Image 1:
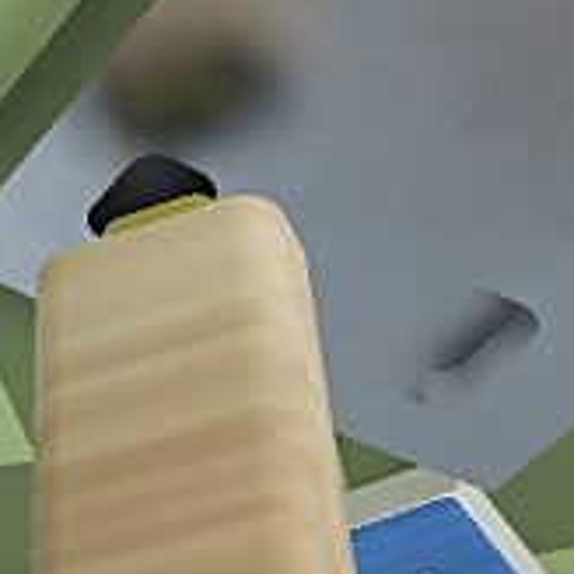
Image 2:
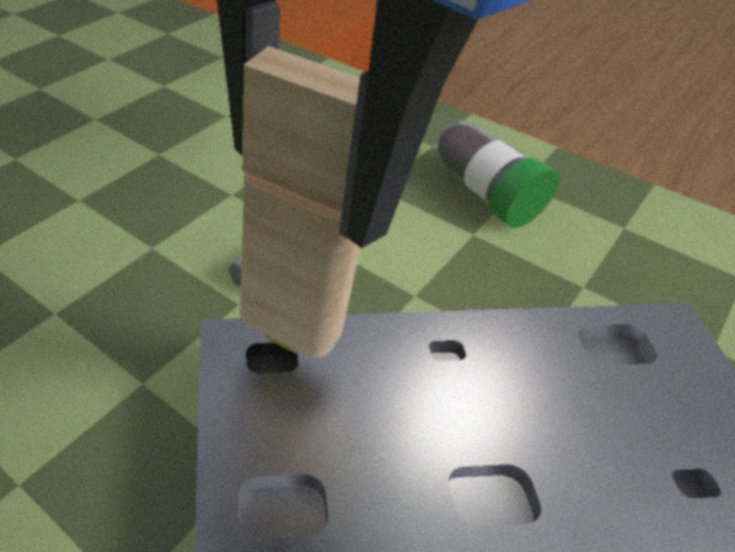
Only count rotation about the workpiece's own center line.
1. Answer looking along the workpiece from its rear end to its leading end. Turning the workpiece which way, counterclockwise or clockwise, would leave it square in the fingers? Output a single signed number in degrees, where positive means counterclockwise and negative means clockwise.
-21
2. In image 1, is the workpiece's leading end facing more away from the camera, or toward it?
away
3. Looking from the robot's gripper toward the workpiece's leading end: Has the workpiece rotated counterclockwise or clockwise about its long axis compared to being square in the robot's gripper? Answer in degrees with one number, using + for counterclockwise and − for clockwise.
21
